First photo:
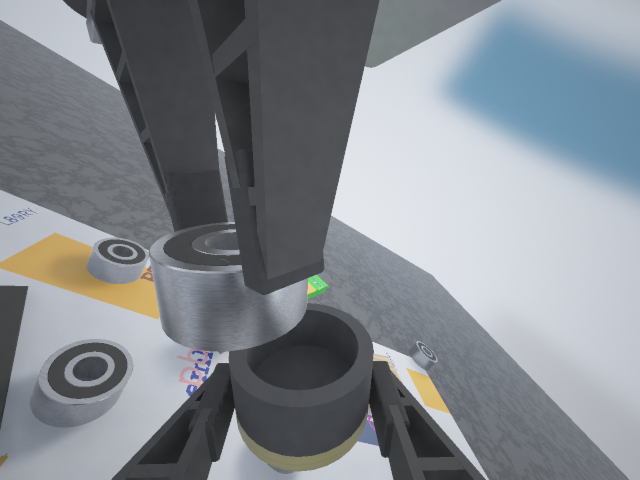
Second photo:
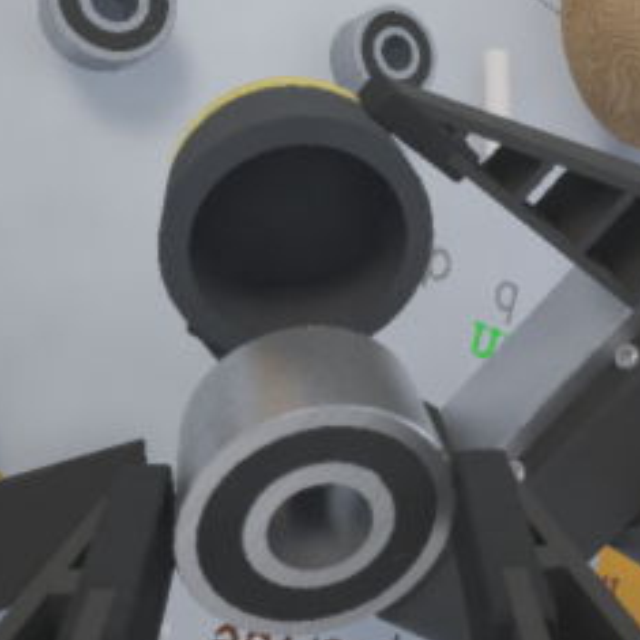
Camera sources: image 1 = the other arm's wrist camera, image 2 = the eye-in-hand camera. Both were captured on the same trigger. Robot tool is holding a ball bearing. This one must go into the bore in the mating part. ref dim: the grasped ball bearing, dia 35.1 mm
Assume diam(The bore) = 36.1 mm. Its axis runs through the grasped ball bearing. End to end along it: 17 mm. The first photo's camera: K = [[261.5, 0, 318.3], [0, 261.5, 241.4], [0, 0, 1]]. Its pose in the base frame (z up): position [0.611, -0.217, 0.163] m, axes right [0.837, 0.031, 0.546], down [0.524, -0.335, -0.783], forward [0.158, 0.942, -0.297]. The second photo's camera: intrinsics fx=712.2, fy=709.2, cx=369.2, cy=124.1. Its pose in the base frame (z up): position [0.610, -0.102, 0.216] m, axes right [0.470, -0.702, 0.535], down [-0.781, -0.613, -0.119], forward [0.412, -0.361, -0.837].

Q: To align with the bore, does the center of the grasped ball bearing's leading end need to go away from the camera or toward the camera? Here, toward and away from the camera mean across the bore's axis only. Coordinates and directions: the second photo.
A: Toward
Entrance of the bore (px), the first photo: [302, 341]
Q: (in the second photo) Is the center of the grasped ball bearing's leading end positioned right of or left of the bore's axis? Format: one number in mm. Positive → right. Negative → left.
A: -4.8
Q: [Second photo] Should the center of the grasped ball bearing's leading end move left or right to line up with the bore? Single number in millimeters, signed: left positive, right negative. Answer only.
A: -4.8
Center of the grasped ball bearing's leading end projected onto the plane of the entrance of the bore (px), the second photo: [289, 343]
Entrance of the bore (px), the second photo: [300, 246]
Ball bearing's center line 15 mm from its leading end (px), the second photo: [318, 514]
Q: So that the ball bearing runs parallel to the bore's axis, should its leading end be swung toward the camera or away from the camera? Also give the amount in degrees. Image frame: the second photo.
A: Toward, 2 degrees
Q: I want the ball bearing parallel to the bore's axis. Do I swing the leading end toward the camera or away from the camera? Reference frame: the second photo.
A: Toward
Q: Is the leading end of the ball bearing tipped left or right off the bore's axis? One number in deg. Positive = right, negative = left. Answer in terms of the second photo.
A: -1
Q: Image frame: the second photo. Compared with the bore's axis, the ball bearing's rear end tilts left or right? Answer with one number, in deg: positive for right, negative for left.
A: 1
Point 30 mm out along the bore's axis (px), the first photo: [301, 256]
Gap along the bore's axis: 21.3 mm
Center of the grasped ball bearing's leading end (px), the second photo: [303, 431]
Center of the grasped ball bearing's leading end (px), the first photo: [239, 302]
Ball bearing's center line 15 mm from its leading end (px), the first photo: [236, 248]
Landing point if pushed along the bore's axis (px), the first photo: [246, 367]
